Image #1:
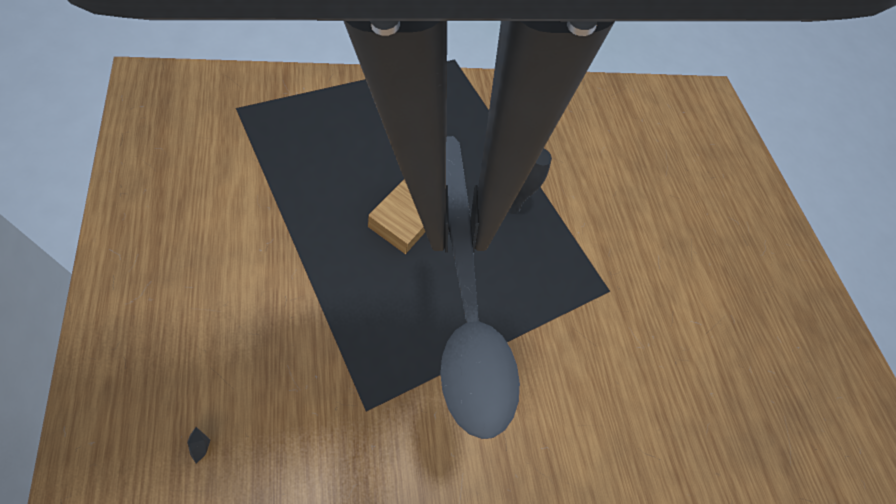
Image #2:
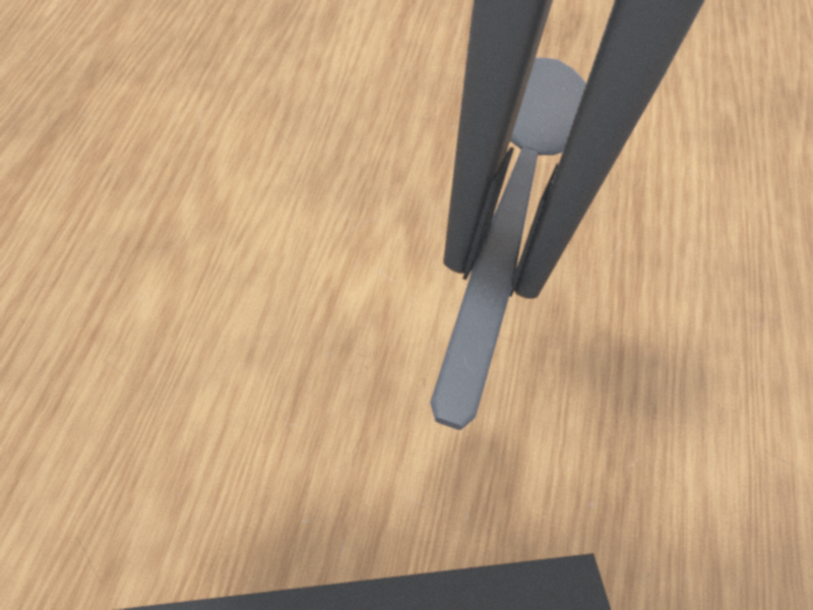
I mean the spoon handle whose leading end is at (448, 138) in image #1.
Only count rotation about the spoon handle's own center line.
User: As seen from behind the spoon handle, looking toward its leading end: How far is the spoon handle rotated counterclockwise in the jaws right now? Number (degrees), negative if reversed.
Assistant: +3

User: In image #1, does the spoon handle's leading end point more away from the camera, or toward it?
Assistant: away
